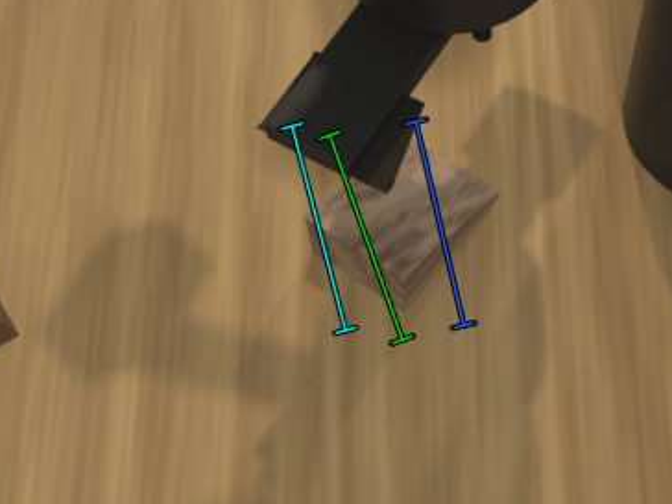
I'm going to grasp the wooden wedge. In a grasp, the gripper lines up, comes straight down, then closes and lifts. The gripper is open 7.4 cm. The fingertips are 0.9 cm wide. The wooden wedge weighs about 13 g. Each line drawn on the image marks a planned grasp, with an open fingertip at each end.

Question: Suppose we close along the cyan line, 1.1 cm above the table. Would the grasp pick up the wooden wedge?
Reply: No.
